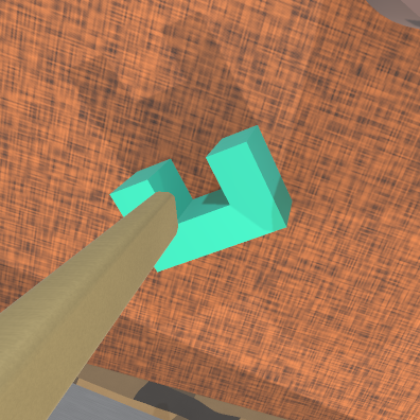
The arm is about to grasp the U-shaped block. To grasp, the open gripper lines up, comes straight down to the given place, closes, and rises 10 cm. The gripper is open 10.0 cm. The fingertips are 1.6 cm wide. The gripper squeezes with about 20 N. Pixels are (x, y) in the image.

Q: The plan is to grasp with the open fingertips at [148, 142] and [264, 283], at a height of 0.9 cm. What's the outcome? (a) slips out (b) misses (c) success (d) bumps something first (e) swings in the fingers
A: c
